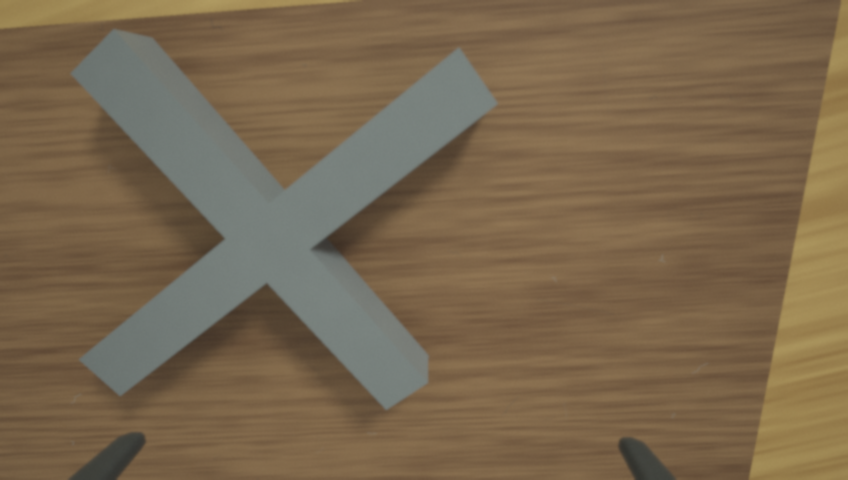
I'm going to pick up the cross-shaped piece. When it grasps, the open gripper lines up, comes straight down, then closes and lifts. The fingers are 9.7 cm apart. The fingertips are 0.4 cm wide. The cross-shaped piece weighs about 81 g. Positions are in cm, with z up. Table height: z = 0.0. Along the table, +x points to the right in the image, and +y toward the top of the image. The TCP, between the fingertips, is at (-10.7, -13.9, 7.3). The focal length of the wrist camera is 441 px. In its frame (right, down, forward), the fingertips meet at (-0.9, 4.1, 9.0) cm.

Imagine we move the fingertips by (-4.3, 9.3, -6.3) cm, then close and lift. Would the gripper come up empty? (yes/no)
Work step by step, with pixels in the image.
Open fingertips: (68, 1) and (413, 0)
Their height above the table: 1.0 cm
Way in: clear.
Between the pads: nothing. They close 0.6 cm to the side of it.
Answer: yes

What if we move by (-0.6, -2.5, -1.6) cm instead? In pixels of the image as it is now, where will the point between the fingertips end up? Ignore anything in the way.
(367, 475)

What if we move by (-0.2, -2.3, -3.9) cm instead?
(390, 410)

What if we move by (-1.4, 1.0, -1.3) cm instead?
(325, 362)

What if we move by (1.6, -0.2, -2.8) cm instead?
(450, 368)
